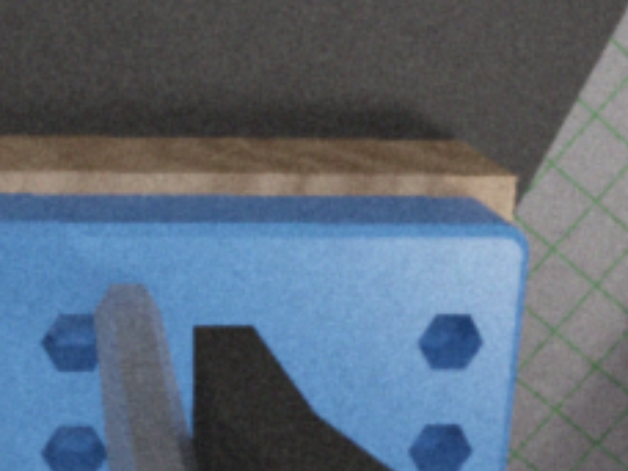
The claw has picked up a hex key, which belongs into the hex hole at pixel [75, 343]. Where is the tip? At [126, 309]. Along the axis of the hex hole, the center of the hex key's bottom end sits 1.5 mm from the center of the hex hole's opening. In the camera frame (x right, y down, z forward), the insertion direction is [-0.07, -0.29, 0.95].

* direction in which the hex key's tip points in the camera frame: [-0.07, -0.30, 0.95]
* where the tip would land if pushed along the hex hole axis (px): [126, 306]
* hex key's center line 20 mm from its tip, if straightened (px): [136, 362]
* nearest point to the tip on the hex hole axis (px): [75, 347]
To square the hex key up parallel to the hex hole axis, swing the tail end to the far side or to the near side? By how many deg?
0°
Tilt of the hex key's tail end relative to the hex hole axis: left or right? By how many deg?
0°
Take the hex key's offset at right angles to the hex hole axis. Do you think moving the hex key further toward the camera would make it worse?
Yes
